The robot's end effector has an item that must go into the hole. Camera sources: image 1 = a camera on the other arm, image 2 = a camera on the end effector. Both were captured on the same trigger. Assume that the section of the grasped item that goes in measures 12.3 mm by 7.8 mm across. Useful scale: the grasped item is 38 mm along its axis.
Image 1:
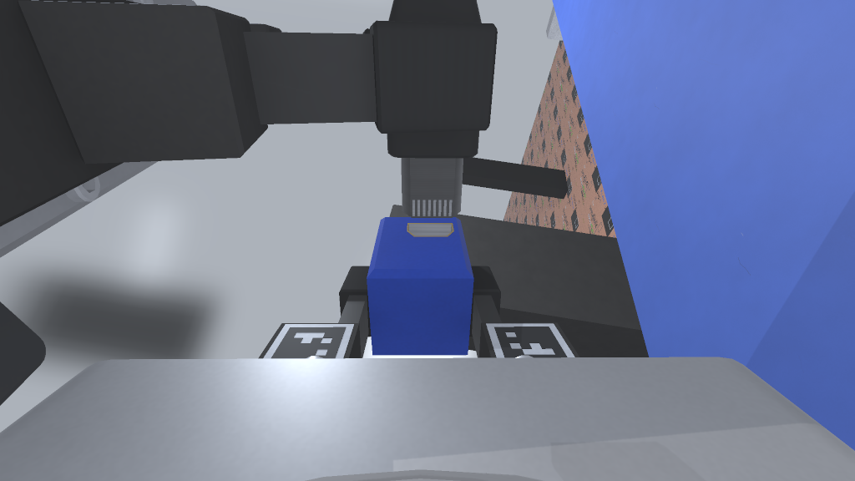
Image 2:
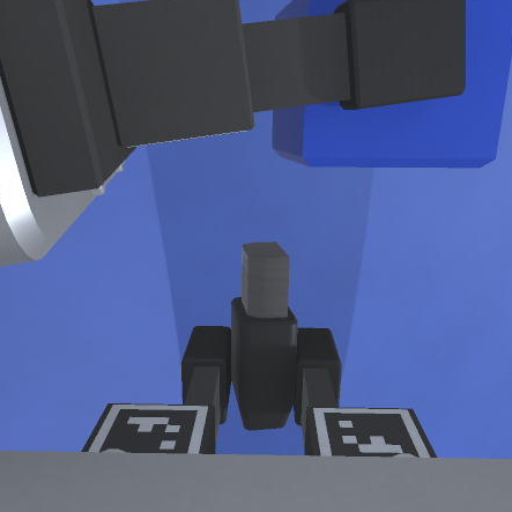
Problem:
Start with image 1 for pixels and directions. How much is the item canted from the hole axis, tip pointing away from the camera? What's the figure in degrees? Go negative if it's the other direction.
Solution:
0

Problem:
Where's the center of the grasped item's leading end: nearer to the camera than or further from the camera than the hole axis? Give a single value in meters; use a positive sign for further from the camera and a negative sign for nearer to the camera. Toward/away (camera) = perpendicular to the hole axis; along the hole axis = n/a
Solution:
-0.0271

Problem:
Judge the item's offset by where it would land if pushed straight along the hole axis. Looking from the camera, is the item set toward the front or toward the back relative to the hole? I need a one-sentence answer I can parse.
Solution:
It is set toward the front.
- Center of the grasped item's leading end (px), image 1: (431, 211)
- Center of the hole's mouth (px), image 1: (430, 229)
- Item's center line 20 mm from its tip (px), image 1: (432, 112)
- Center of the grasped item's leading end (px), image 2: (264, 248)
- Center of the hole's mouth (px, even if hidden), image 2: (397, 161)
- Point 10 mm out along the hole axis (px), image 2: (392, 210)
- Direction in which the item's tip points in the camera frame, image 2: [0.02, -0.95, -0.31]
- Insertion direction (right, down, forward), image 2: [0.02, -0.95, -0.31]
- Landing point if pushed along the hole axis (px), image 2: (265, 160)
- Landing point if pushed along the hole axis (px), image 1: (430, 279)
